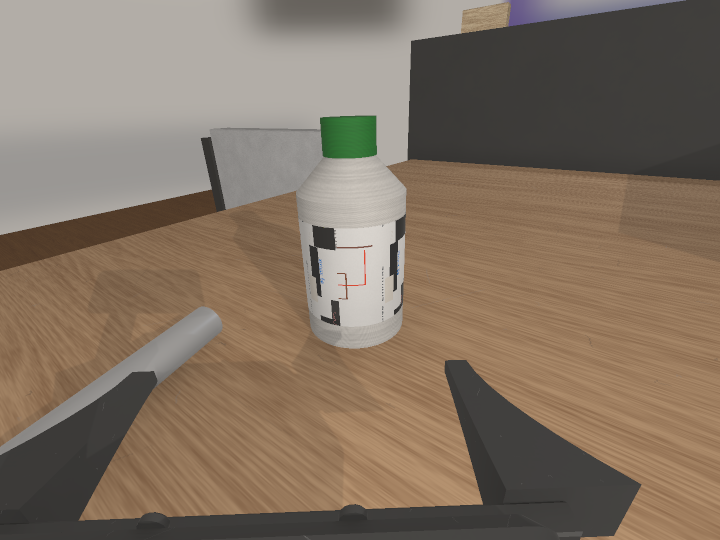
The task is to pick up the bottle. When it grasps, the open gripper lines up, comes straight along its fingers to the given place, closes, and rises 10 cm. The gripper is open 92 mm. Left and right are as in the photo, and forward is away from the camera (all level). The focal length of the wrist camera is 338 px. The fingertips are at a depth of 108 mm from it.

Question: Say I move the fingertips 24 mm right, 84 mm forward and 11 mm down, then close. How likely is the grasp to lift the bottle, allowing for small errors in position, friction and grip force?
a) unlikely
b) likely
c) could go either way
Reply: c

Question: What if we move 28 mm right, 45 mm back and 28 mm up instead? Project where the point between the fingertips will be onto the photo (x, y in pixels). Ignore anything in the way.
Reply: [410, 432]
